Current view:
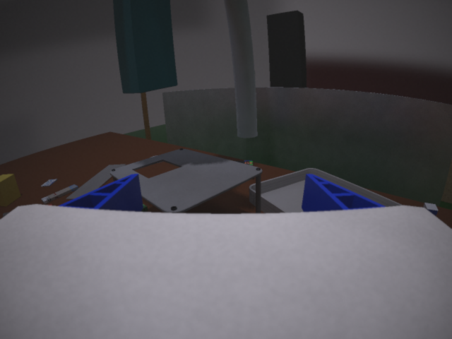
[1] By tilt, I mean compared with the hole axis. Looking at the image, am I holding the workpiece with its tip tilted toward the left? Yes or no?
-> No
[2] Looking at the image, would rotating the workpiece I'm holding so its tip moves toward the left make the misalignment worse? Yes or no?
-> No
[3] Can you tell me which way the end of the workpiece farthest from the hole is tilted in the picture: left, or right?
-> Left
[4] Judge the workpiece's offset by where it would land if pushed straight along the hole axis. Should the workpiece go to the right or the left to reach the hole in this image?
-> The left
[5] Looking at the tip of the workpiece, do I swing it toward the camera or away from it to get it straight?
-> Toward
